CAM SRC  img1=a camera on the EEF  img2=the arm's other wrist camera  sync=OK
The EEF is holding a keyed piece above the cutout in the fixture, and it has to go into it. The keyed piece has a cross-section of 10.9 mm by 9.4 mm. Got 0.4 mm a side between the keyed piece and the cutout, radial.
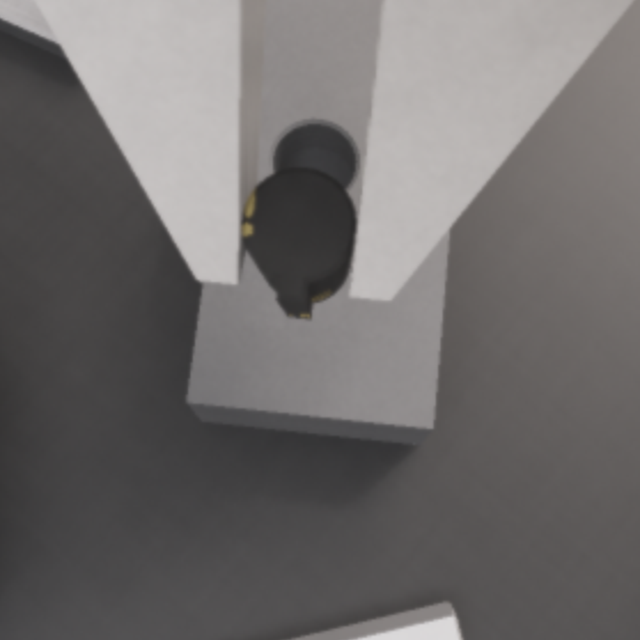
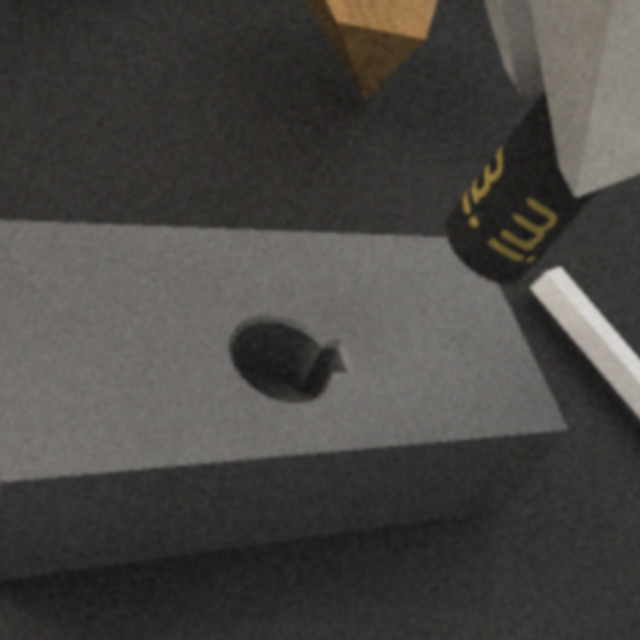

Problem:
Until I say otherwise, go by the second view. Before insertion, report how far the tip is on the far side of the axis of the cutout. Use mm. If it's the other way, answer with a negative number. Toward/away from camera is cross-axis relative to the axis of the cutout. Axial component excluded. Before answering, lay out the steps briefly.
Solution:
The second view: tip at (482, 250), cutout at (284, 358)
The first view: tip at (306, 259), cutout at (314, 161)
Let g be the gap along the axis, d the offset away from the second view's camera, and s the offset to the right in the second view
s ≈ 11.6 mm
In the second view it looks 18.5 mm out along the axis: 0.68 g + 0.73 d - 0.05 s = 18.5
In the first view it looks -10.2 mm out along the axis: 0.34 g - 0.71 d - 0.62 s = -10.2
Solving: g = 15.5 mm, d = 11.7 mm
=> 11.7
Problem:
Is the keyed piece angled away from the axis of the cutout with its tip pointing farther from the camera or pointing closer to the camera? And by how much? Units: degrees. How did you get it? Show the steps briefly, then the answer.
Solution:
If it were straight, the keyed piece would be seen about 52° from end-on
It's seen about 59° from end-on
Its top leans 59 - 52 = 7° farther from the camera, so its tip points closer to the camera
=> 7° closer
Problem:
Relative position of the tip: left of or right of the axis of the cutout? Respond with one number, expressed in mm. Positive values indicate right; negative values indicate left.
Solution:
11.6
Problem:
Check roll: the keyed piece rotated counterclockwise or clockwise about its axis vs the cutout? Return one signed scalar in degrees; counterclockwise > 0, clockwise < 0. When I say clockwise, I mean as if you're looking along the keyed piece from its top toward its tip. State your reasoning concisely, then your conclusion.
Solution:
Across its tip, its midline runs from (466, 218) to (498, 283)
Matched to the cutout, that would run from (466, 218) to (498, 283)
So it's rolled about 0°
=> 0
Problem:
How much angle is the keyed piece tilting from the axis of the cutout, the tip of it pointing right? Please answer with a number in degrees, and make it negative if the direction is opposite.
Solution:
-7
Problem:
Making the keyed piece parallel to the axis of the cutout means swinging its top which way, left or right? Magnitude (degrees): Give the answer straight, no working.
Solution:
7° left
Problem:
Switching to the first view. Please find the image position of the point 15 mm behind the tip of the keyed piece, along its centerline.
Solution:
(302, 242)
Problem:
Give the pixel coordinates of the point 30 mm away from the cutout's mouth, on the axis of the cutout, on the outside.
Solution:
(313, 53)
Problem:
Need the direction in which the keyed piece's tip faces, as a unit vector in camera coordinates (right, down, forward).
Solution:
[0.00, 0.11, 0.99]
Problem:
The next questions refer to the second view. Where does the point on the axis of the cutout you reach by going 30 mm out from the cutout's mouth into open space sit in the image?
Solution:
(395, 135)
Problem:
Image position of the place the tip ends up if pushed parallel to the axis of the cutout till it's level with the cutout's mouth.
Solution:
(422, 346)
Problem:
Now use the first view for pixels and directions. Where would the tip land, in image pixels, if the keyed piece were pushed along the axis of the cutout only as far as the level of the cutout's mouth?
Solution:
(307, 294)
